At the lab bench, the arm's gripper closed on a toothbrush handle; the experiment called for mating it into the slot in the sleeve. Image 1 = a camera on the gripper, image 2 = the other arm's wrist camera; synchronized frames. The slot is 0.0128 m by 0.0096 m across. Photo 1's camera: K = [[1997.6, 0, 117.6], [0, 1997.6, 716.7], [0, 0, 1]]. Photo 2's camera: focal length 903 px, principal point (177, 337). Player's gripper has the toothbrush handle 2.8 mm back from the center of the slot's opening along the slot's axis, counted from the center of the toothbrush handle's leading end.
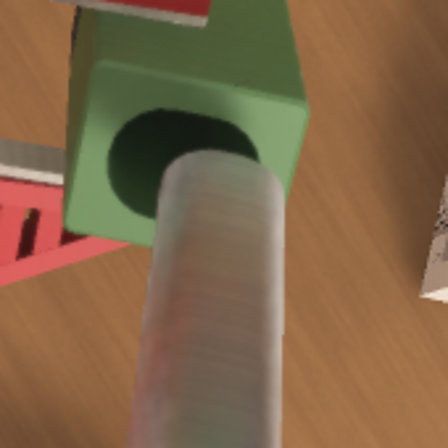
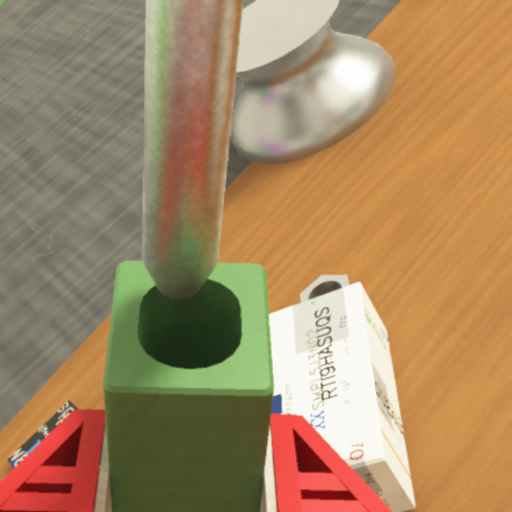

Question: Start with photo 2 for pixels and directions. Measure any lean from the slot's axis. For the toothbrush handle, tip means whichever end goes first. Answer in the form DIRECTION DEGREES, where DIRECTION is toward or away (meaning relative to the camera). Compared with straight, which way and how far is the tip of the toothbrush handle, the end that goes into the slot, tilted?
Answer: away 4
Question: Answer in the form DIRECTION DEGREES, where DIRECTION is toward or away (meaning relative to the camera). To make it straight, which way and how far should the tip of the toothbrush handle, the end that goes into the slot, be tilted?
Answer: toward 4
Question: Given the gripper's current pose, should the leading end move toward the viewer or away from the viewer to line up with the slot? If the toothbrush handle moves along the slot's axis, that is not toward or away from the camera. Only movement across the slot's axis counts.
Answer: toward
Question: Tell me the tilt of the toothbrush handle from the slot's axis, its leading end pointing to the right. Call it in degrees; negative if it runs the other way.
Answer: -2
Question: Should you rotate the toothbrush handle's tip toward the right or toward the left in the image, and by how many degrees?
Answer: Toward the right, 2°
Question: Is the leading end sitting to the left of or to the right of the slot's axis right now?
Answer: left
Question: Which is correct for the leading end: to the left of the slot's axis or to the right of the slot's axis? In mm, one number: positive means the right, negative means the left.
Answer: -1.1
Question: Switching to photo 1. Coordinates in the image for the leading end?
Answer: (223, 176)
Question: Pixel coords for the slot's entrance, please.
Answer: (183, 169)
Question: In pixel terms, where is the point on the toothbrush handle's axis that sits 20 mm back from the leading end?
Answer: (215, 286)
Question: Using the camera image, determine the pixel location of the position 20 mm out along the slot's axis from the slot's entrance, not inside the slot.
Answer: (190, 272)
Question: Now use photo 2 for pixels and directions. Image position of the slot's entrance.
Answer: (190, 320)
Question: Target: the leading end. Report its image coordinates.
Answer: (178, 276)
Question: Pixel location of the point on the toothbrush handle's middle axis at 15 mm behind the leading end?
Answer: (186, 142)
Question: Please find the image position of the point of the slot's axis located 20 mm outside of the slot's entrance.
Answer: (194, 130)
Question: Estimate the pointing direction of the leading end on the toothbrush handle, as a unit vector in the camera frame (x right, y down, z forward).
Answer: [-0.04, 0.68, 0.73]
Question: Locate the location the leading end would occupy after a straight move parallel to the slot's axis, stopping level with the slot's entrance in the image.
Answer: (178, 299)
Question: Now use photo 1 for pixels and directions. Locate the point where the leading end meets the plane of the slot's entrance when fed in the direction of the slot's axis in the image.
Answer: (222, 163)
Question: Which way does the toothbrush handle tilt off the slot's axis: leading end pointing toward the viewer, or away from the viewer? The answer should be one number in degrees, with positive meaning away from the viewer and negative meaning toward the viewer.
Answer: -1
